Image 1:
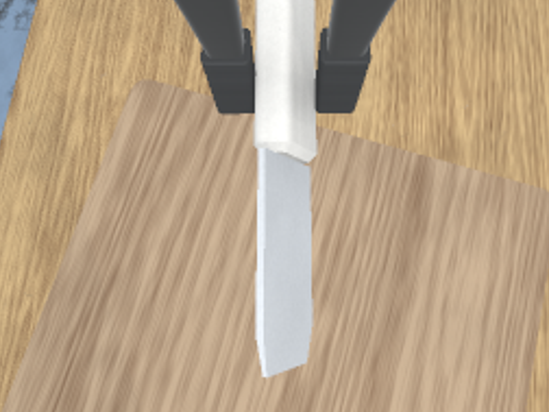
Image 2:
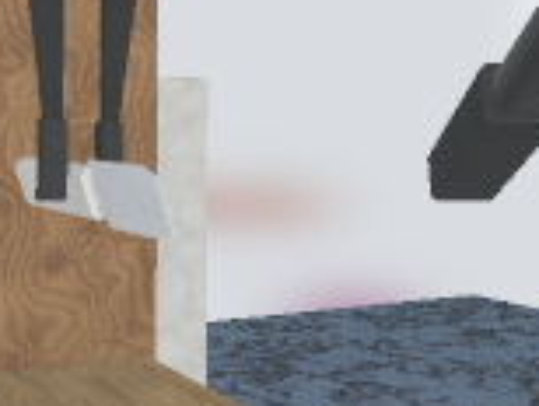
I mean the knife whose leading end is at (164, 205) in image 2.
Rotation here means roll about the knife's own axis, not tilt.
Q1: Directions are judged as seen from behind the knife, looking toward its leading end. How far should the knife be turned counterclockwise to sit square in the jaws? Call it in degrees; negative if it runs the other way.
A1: +23.5

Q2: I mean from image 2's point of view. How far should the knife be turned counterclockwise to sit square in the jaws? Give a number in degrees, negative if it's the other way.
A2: -23.5

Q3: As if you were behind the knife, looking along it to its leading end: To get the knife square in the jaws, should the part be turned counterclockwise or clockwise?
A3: counterclockwise

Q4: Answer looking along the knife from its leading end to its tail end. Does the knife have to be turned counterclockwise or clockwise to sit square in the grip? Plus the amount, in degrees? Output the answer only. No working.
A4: clockwise, 23.5°
